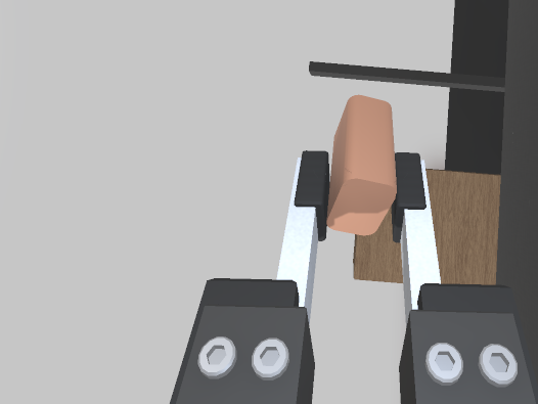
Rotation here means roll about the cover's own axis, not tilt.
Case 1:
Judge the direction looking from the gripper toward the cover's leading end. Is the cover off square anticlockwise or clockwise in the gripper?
Clockwise
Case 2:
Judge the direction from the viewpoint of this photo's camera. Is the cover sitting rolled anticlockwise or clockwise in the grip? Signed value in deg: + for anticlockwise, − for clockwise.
-16
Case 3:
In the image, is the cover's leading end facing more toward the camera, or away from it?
Away
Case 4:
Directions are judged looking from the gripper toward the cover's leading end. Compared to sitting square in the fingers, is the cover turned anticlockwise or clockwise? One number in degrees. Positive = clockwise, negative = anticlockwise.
16
